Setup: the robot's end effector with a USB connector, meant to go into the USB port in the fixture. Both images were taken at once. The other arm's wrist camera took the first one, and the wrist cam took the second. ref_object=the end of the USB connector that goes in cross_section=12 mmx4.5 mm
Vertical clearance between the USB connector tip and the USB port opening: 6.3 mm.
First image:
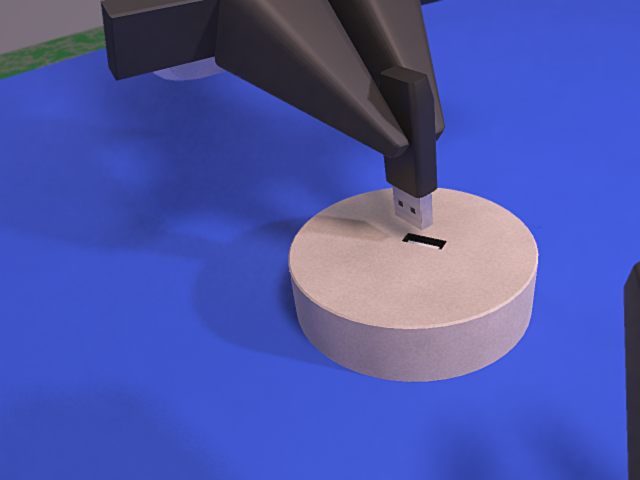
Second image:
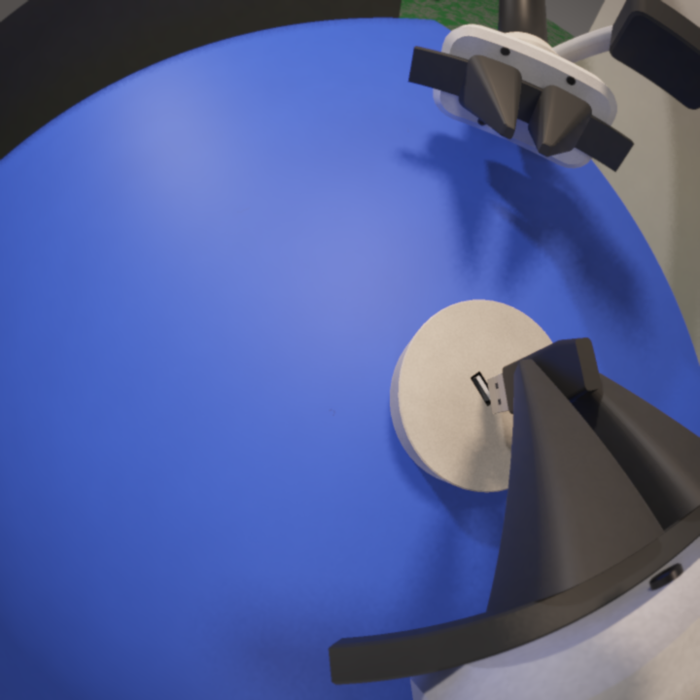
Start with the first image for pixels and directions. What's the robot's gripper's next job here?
Tilt the USB connector's tail end 2 degrees to the right and 4 degrees further from the camera, pivoting on its leading end. Twist it 25 degrees anticlockwise, as seen from its tail end. Move the USB connector 3.0 mm to the right and 2.1 mm nearer to the camera. Then guide it straight in.
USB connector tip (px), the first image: (413, 219)
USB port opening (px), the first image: (424, 241)
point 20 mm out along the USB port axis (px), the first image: (423, 181)
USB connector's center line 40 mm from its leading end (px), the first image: (404, 91)
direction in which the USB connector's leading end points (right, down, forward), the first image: [0.15, 0.79, 0.59]
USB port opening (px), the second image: (483, 388)
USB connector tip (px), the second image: (495, 395)
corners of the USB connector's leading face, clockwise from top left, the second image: (486, 379), (497, 378), (503, 412), (492, 414)
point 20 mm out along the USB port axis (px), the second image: (510, 378)
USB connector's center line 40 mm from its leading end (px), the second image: (576, 368)
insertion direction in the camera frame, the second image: [-0.04, 0.26, 0.97]
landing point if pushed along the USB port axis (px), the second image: (487, 398)
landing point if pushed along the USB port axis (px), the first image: (414, 237)
